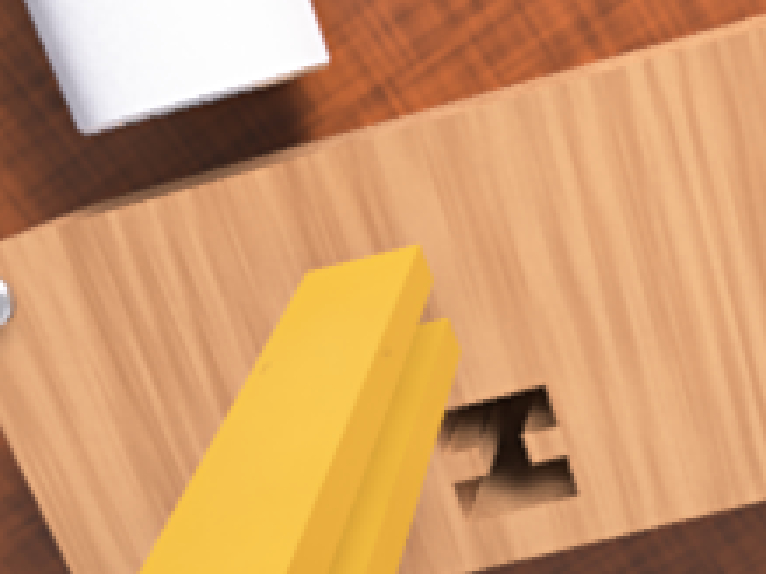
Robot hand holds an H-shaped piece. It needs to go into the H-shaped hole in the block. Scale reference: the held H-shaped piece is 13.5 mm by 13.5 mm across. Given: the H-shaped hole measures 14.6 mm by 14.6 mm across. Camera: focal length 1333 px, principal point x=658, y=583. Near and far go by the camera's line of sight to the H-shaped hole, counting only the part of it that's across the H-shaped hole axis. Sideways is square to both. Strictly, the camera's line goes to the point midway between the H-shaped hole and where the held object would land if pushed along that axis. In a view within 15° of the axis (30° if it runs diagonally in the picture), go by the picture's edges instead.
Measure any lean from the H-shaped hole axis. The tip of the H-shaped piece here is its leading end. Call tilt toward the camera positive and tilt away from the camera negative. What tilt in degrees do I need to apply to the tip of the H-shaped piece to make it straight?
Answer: -11.3°

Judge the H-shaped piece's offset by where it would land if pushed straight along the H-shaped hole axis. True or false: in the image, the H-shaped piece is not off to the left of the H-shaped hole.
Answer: False

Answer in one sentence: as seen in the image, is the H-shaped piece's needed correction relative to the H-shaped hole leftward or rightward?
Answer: Its needed correction is rightward.

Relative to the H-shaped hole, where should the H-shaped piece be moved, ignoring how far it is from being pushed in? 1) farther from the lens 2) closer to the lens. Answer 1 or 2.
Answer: 1

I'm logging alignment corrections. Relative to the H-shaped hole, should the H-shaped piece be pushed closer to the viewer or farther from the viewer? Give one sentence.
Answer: It should be pushed farther from the viewer.

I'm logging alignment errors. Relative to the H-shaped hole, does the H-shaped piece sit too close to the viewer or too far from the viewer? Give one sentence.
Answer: It sits too close to the viewer.
